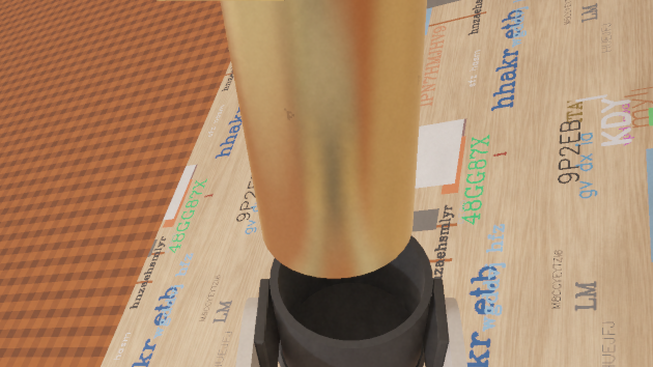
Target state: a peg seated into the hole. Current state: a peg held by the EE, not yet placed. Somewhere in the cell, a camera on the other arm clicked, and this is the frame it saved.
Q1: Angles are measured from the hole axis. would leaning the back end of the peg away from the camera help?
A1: no
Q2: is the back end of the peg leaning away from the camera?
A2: yes
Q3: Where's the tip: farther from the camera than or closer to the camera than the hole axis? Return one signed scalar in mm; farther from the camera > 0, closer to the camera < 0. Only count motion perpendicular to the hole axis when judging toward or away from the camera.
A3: 4.1
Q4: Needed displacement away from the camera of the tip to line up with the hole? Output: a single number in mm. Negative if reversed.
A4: -4.1
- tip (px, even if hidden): (337, 228)
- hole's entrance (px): (351, 276)
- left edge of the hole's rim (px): (277, 277)
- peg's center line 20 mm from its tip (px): (332, 144)
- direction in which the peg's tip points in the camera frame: [0.03, 0.66, 0.75]
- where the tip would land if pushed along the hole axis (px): (338, 260)
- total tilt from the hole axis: 8°
